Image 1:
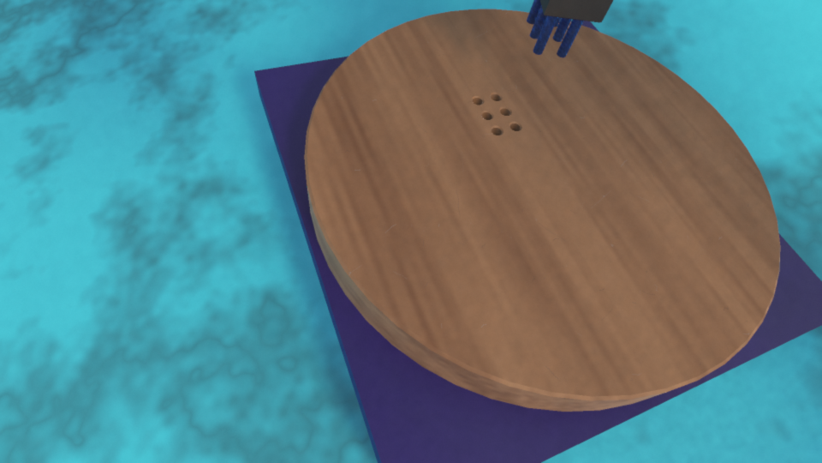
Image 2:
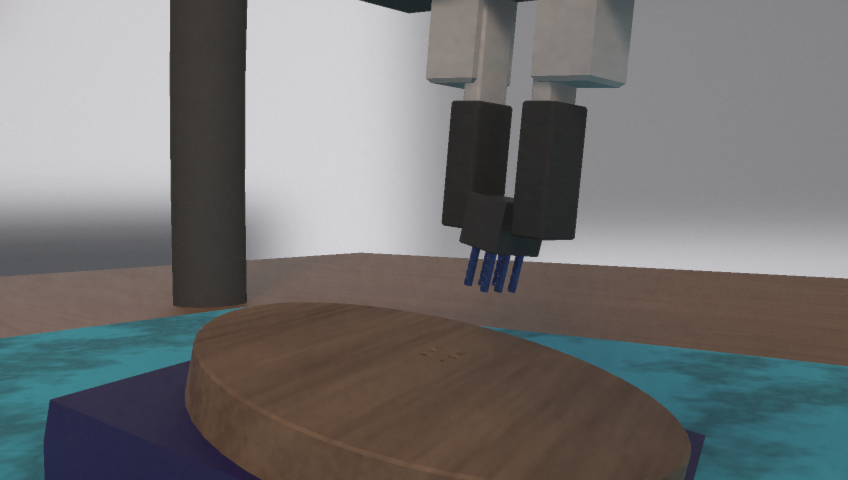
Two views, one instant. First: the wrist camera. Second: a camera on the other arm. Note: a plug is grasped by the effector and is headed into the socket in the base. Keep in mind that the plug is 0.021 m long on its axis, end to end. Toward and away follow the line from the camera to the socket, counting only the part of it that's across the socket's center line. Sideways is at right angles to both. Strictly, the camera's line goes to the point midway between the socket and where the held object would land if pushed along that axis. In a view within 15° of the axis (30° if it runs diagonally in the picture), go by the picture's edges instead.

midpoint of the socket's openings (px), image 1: (496, 113)
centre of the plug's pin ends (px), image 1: (545, 37)
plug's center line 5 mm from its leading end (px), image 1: (555, 15)
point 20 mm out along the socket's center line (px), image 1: (524, 39)
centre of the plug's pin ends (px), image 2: (489, 288)
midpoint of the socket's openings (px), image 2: (443, 353)
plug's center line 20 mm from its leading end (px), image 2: (509, 205)
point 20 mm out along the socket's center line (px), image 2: (460, 273)
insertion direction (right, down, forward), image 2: [-0.20, 0.97, 0.13]
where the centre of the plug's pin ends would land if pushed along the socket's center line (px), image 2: (473, 360)
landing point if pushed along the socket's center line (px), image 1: (518, 102)
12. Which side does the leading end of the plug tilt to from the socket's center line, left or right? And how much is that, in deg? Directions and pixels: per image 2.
left, 1°
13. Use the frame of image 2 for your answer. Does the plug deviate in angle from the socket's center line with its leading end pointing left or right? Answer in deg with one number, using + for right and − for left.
-1
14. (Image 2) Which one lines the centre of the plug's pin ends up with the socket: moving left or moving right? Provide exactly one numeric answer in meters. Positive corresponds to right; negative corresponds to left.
-0.0074
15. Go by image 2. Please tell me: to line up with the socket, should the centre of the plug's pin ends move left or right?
left
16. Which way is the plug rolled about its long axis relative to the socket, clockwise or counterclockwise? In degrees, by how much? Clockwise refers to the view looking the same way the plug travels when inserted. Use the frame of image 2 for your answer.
clockwise, 22°
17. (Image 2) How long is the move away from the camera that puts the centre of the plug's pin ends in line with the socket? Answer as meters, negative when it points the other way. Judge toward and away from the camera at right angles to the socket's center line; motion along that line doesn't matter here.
0.0003
